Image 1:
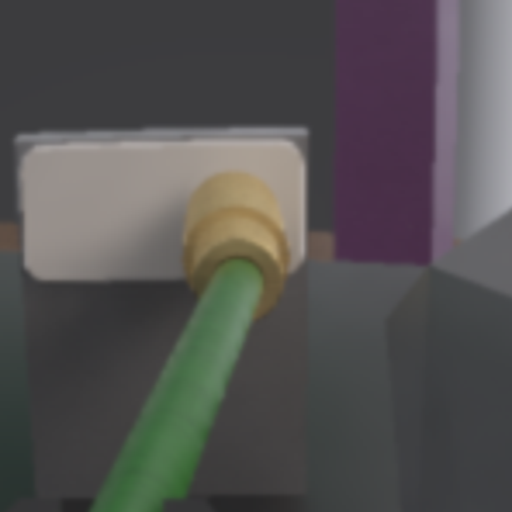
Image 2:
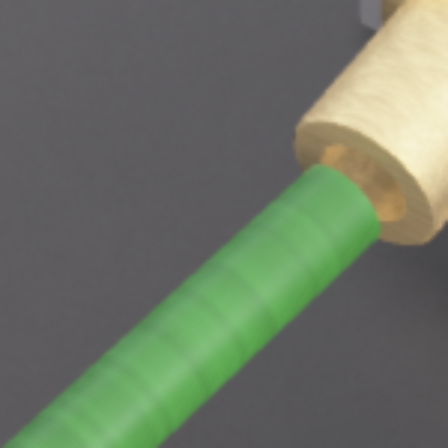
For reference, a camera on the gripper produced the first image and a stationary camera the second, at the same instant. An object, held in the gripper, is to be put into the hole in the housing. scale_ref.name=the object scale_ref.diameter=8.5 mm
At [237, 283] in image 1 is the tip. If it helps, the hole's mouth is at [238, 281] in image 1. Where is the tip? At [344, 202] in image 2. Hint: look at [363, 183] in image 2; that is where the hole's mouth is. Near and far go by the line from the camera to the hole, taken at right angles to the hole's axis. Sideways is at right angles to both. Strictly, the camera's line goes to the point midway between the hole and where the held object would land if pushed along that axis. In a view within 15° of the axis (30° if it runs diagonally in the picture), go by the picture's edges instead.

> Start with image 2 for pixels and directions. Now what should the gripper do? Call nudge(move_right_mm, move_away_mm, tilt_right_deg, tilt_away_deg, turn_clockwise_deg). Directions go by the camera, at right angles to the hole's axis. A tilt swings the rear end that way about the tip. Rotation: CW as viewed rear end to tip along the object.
nudge(0.2, 0.2, 7, -4, 0)
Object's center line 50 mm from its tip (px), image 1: [196, 375]
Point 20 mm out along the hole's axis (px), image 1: [240, 311]
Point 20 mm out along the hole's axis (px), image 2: [229, 343]
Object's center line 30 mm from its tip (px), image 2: [100, 429]
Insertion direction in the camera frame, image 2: [0.53, -0.66, 0.53]
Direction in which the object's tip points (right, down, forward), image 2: [0.63, -0.61, 0.47]
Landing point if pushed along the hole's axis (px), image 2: [361, 181]
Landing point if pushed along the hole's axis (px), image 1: [237, 280]
